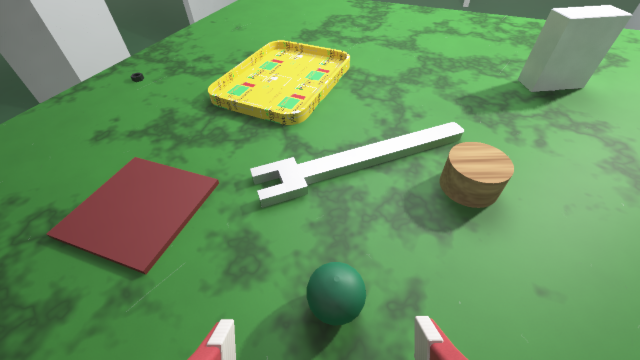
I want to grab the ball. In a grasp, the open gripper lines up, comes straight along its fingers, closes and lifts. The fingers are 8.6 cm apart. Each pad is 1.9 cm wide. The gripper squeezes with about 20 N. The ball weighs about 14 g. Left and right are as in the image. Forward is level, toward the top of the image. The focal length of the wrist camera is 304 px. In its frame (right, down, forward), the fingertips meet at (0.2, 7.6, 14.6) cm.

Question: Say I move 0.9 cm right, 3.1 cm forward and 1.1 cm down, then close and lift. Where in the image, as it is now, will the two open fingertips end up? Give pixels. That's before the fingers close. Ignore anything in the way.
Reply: (265, 286) and (414, 284)

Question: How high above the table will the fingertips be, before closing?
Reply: 2.8 cm

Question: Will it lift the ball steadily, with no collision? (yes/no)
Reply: yes
